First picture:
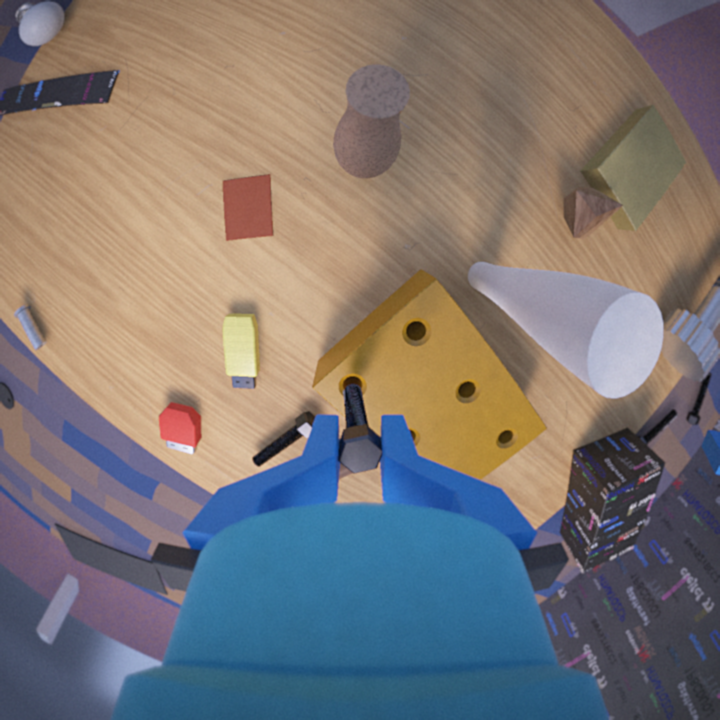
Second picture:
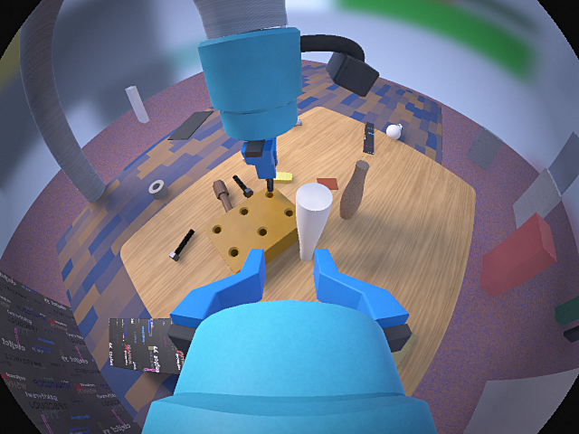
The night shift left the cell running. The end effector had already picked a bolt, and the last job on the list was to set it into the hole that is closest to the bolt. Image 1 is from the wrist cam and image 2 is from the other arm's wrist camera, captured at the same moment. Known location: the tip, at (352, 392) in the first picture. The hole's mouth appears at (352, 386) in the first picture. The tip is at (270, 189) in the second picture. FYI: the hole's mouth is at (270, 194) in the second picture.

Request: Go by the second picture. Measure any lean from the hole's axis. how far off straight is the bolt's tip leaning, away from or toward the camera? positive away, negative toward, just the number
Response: +3.0°

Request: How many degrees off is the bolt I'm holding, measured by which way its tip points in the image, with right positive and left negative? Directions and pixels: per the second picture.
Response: -3.0°
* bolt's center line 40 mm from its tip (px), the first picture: (359, 443)
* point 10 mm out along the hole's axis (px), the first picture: (352, 397)
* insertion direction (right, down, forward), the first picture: [-0.03, -0.37, 0.93]
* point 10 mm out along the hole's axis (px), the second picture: (269, 188)
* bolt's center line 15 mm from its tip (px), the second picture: (270, 181)
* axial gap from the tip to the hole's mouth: 7.9 mm
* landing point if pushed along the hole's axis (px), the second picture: (270, 194)
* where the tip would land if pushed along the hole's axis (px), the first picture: (352, 384)

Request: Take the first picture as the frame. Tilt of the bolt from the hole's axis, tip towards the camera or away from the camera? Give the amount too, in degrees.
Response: away, 3.5 degrees

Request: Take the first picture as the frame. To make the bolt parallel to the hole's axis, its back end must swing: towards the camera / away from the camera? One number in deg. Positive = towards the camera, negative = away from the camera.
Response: -3.5
